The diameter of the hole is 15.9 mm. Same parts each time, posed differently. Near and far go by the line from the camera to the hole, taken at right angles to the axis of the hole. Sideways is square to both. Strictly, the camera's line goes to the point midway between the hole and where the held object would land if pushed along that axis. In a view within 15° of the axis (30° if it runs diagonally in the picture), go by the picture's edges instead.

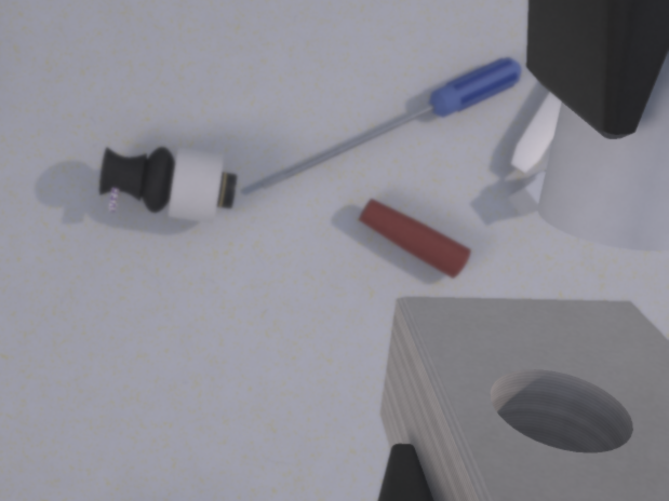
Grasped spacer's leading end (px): [612, 220]
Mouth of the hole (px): [559, 407]
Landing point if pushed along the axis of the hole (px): [561, 408]

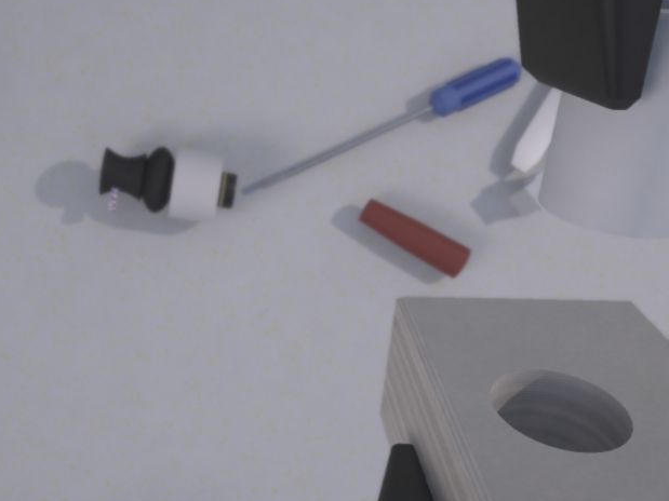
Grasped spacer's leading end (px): [614, 209]
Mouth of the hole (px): [559, 407]
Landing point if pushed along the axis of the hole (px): [559, 407]

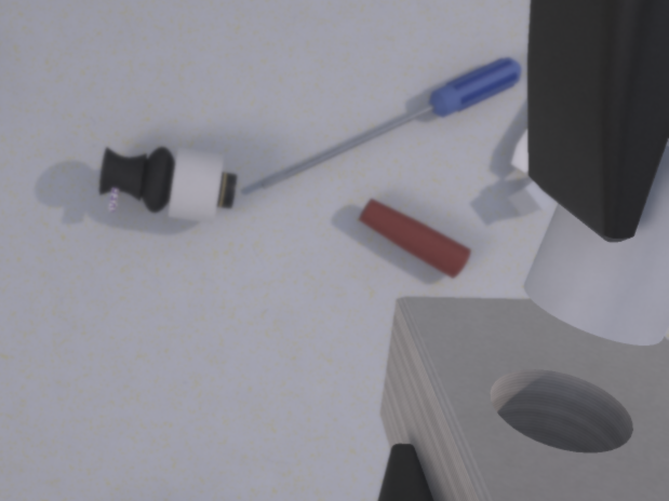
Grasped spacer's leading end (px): [591, 308]
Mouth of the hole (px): [559, 407]
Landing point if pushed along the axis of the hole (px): [563, 408]

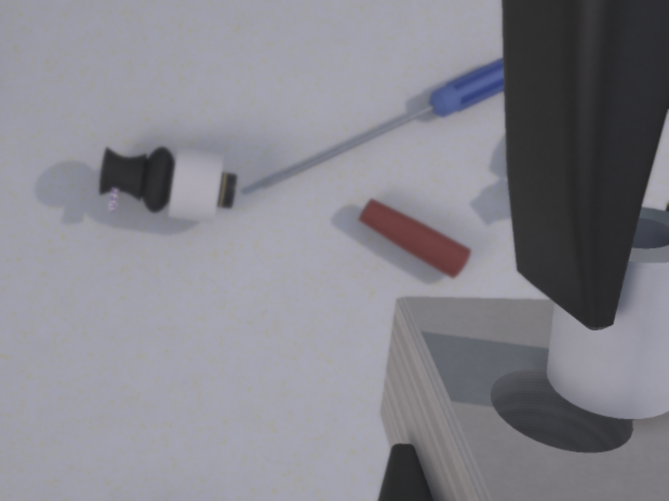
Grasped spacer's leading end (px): [611, 378]
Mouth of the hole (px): [559, 407]
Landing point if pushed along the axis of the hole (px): [609, 387]

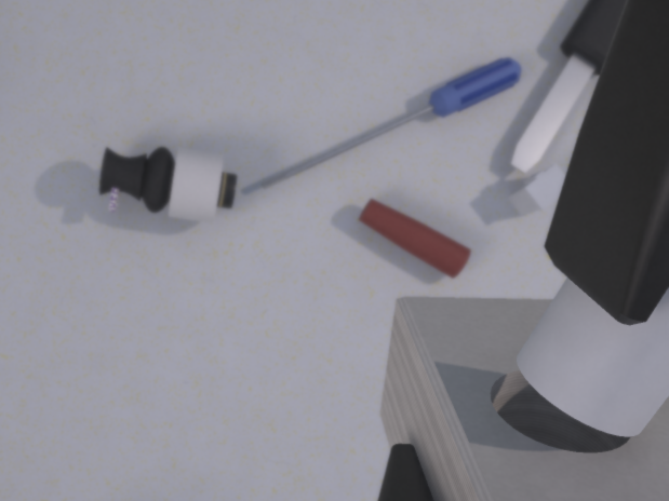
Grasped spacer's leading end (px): [578, 390]
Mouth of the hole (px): [559, 407]
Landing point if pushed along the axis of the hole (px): [570, 418]

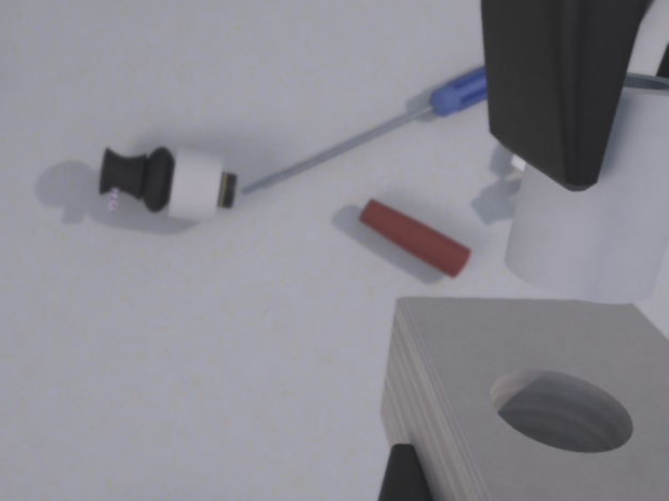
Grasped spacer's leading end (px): [576, 272]
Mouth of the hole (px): [559, 407]
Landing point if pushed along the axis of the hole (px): [540, 410]

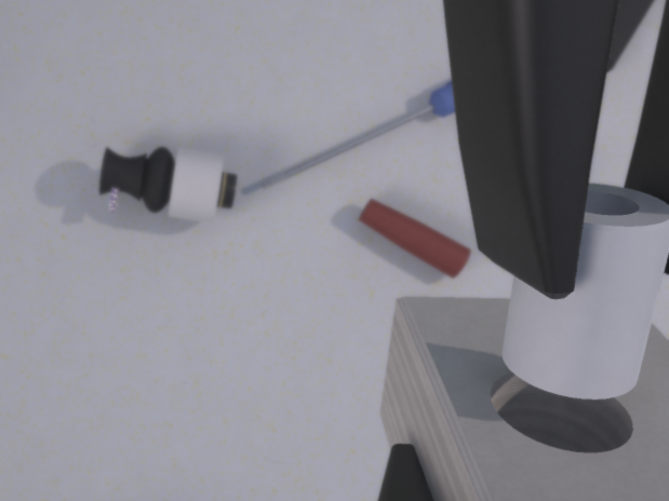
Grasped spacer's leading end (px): [567, 363]
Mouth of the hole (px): [559, 407]
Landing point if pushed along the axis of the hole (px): [559, 394]

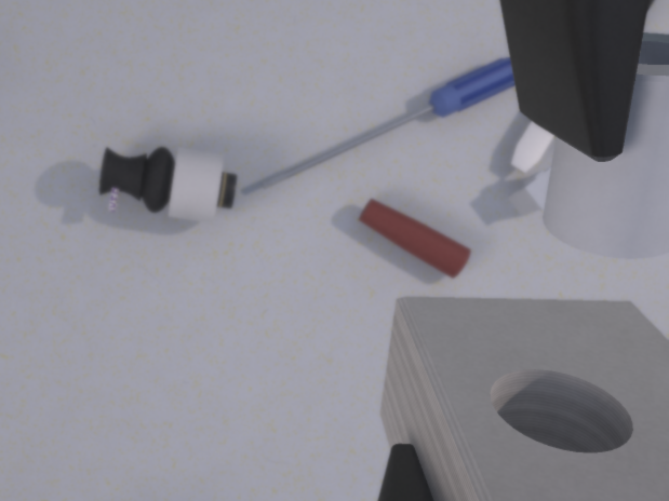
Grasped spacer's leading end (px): [611, 224]
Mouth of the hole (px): [559, 407]
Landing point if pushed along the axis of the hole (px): [571, 369]
